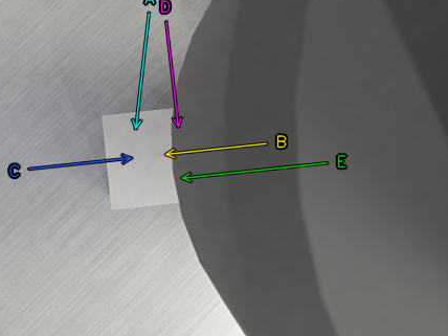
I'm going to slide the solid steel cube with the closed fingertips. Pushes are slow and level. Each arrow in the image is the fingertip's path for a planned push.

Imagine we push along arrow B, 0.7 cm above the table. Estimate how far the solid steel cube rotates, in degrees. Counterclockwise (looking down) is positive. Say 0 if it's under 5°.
0
